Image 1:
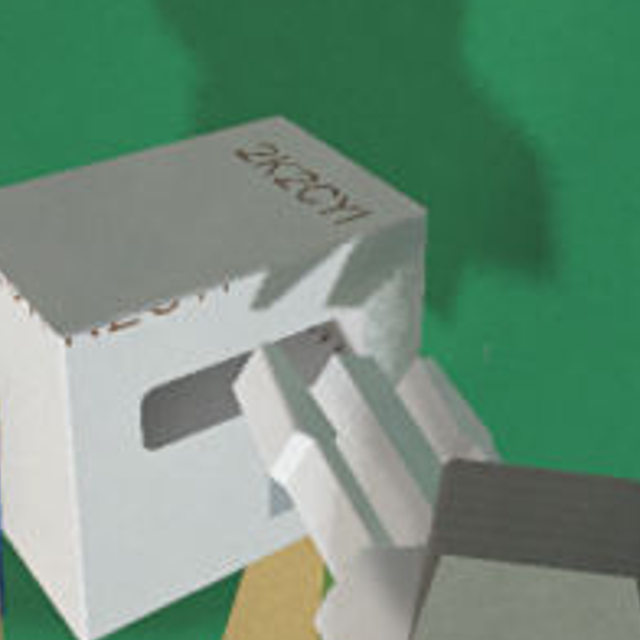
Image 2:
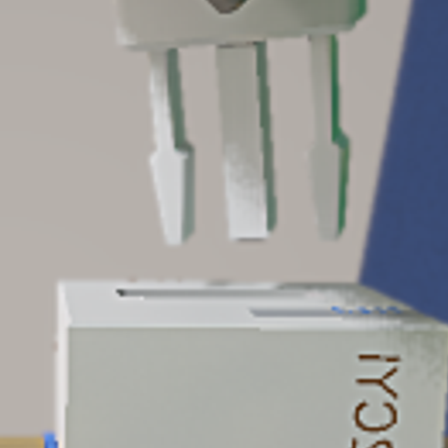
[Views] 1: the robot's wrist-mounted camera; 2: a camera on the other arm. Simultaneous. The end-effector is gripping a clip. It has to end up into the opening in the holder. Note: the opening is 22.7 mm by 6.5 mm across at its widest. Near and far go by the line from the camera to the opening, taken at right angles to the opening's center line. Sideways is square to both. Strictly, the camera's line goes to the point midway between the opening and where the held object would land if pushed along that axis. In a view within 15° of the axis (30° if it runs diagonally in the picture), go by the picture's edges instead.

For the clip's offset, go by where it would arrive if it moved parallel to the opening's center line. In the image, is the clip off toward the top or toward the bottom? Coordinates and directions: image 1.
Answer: Top
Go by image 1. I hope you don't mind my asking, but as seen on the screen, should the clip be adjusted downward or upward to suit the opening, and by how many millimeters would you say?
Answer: Downward, 5 mm
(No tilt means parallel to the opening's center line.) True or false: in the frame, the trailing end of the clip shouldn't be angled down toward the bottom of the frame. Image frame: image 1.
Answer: True
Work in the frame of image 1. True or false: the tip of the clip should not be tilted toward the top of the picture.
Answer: True
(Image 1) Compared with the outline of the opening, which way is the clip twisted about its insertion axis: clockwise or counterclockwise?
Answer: It's twisted clockwise.
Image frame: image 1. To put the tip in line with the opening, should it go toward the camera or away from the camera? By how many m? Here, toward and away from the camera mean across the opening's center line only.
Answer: 0.000 m
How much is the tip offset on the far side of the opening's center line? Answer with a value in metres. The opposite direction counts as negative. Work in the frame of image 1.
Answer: 0.000
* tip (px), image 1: (337, 372)
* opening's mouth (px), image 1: (259, 377)
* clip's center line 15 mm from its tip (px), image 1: (418, 504)
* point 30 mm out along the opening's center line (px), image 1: (479, 580)
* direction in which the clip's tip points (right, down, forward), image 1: [-0.48, -0.56, 0.68]
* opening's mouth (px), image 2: (219, 293)
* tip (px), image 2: (254, 235)
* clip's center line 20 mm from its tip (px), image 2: (241, 52)
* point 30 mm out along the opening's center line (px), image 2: (232, 9)
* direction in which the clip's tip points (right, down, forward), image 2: [0.16, 0.90, 0.41]
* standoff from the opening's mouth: 0.006 m
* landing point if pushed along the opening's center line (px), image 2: (251, 290)
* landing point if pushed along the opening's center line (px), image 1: (297, 338)
